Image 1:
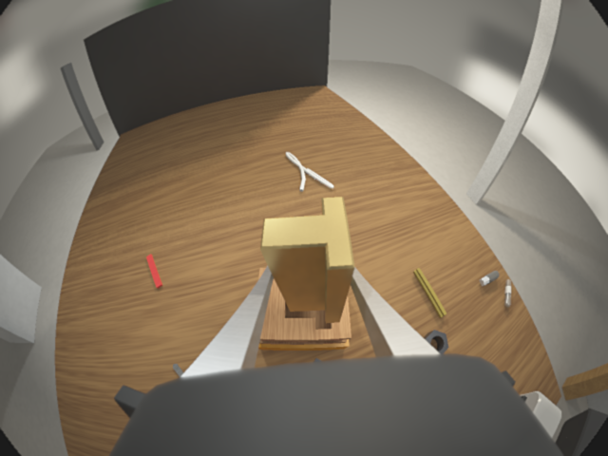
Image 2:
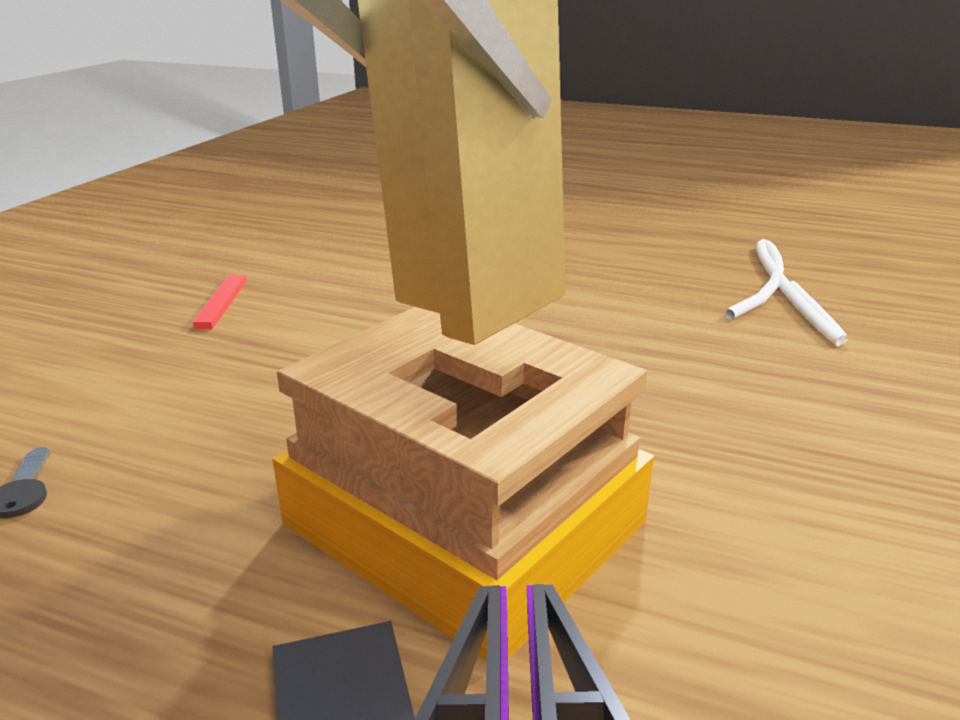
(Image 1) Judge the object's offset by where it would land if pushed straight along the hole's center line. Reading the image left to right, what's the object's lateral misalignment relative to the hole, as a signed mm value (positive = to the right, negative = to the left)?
+5 mm
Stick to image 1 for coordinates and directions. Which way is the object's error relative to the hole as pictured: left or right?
Right
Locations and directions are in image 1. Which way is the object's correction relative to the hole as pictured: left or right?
Left
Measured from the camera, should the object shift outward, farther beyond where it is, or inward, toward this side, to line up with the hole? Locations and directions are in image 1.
Outward
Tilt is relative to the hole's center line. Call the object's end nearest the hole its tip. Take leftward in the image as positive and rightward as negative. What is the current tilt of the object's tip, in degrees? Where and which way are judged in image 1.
-5°
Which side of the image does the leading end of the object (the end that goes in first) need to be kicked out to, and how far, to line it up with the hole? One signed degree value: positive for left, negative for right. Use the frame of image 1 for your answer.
5°
